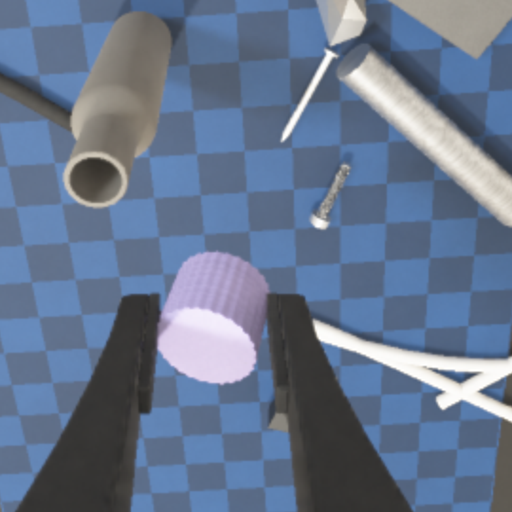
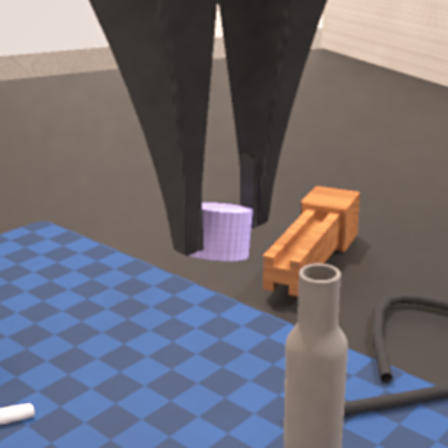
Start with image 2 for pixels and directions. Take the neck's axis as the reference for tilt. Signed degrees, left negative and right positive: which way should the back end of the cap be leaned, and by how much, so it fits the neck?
-5°

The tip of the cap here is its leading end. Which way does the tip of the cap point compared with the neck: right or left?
Left

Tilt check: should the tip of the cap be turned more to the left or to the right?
right

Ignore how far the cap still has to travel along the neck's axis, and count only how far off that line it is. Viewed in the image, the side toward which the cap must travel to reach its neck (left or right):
Right

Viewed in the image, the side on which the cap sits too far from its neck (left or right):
Left

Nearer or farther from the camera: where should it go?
farther

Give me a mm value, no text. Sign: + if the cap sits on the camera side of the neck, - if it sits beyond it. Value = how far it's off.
5.9

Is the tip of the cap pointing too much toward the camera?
Yes
